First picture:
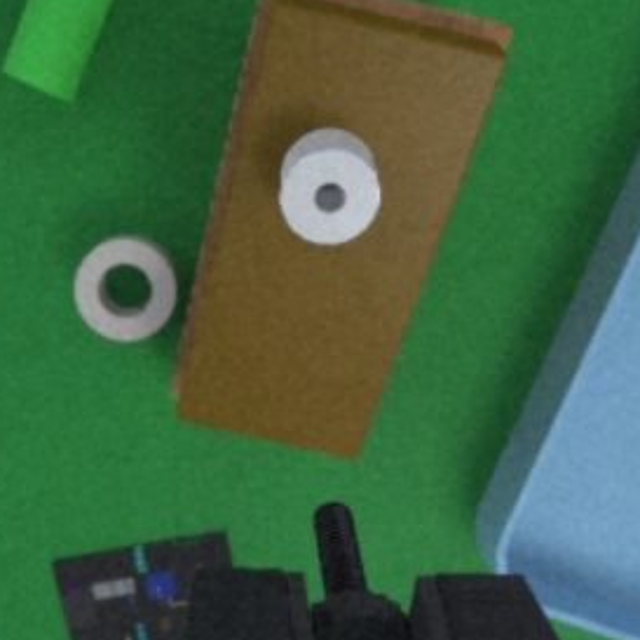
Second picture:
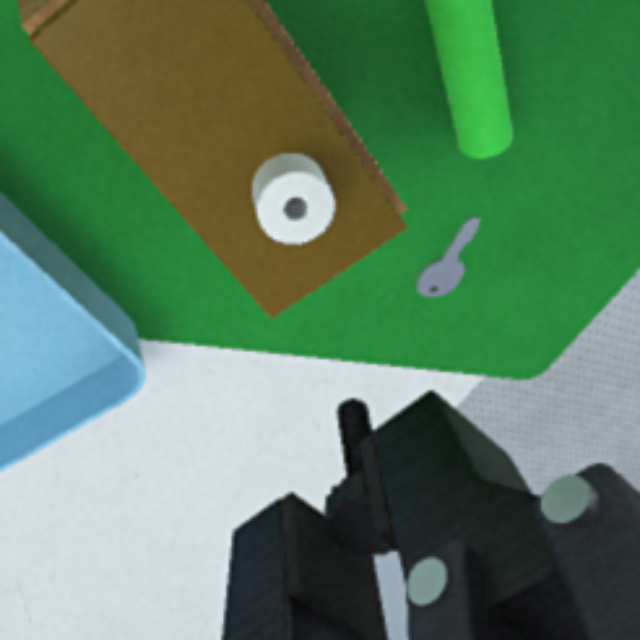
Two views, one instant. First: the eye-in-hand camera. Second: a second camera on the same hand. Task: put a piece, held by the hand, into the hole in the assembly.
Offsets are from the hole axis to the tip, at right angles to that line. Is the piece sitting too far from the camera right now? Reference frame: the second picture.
No
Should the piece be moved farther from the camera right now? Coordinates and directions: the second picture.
Yes
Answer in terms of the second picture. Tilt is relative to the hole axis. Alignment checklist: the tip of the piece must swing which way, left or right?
left
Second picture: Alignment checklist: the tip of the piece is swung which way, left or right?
right
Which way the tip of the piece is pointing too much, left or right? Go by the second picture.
It points too much to the right.
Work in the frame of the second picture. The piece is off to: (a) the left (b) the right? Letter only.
a
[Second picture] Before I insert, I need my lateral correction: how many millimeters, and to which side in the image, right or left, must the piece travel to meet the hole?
2.3 mm, right
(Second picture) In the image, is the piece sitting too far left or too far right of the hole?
Left
